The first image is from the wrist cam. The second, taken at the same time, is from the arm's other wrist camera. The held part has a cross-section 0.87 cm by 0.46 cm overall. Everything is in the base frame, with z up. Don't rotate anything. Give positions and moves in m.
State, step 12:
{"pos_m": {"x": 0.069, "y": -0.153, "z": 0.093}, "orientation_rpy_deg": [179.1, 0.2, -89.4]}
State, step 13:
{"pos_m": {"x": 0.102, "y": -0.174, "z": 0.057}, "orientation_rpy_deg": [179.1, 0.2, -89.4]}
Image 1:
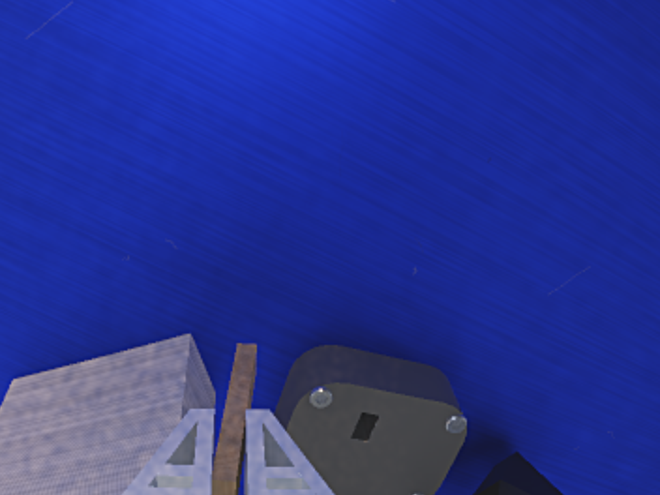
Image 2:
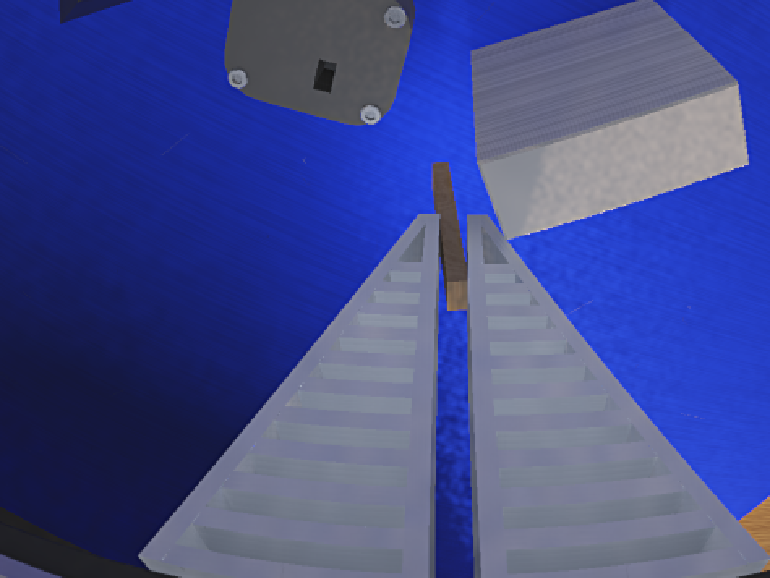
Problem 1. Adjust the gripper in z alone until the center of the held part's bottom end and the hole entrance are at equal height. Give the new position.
{"x": 0.102, "y": -0.174, "z": 0.050}
